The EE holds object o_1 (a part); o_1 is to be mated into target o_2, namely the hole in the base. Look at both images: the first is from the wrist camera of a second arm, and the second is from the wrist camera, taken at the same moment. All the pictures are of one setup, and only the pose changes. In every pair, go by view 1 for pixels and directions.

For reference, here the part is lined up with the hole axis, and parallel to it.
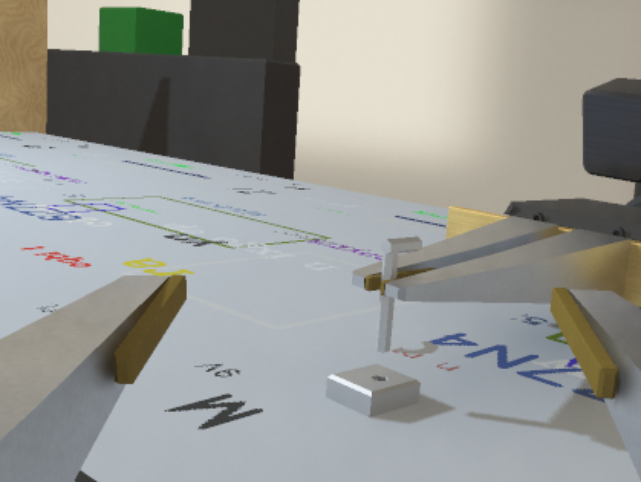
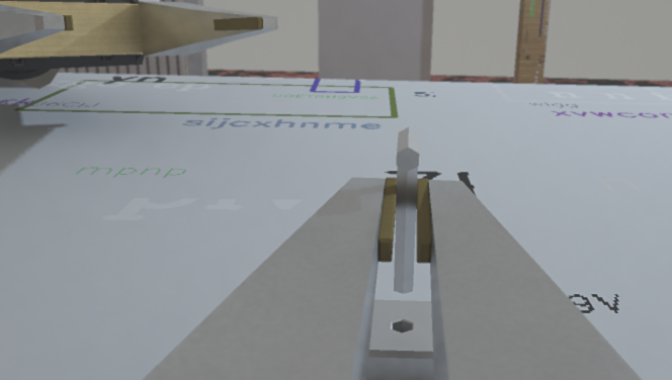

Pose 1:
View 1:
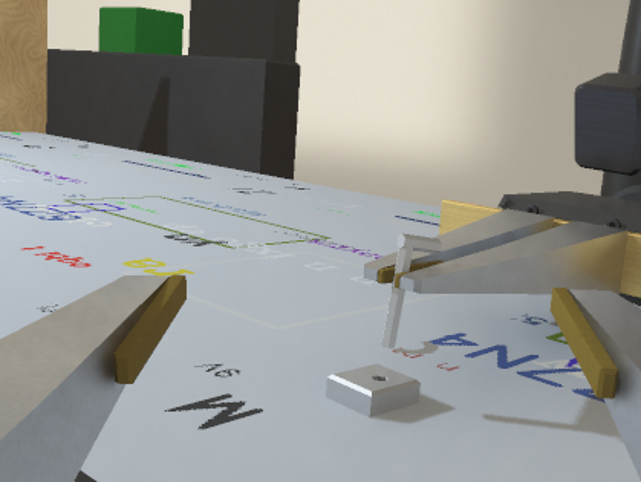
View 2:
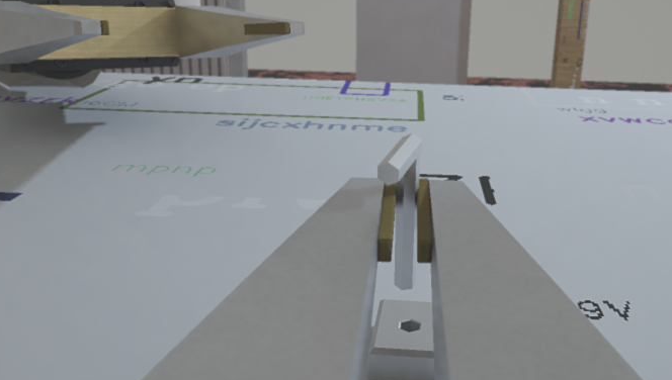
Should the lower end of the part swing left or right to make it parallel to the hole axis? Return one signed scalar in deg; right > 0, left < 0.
6
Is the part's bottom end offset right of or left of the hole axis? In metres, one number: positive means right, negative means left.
0.0014
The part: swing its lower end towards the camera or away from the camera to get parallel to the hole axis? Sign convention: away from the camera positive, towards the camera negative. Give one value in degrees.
6
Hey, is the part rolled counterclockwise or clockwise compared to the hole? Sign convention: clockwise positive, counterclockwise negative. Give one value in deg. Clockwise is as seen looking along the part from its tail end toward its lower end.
15

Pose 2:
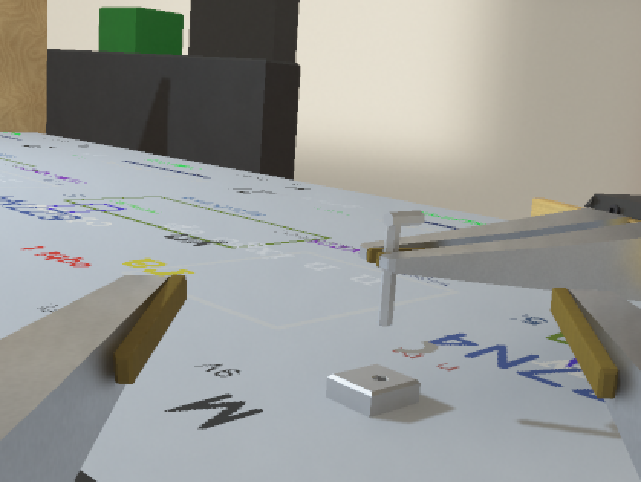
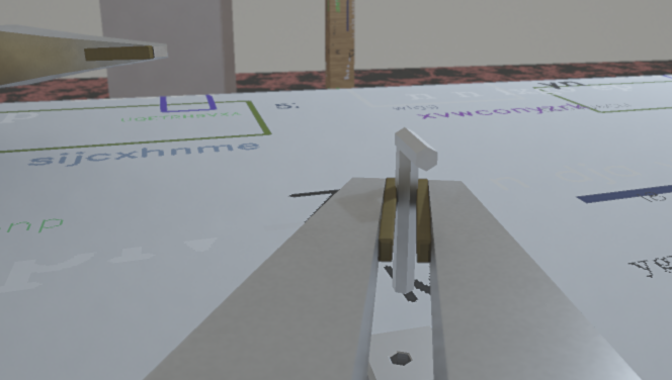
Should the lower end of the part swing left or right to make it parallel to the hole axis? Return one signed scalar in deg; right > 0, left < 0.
0
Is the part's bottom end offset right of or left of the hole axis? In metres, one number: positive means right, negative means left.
0.0000
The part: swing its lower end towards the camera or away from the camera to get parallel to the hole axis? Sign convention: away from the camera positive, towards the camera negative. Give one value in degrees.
0
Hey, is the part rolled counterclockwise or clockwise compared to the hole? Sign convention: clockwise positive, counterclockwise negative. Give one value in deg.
0
